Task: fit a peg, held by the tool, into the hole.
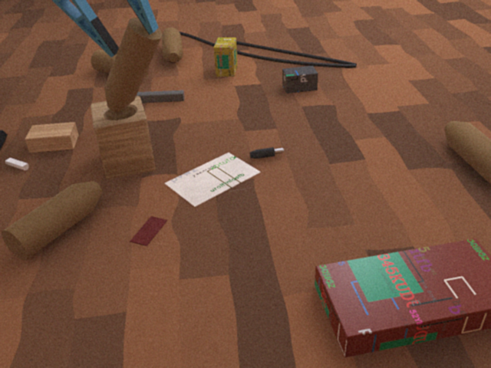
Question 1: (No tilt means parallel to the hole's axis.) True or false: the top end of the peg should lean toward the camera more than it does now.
False
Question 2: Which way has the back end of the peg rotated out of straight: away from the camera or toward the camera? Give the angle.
Toward the camera, 17°
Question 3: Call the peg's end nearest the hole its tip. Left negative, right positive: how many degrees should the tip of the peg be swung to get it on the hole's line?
26°
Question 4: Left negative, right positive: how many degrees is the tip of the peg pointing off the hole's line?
-26°
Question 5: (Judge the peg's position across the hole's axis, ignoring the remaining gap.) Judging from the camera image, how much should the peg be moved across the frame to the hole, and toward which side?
4 mm toward the right
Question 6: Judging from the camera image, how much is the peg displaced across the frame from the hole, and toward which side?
4 mm toward the left
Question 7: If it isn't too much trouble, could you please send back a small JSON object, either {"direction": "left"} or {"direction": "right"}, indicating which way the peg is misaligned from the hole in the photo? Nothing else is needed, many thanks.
{"direction": "left"}
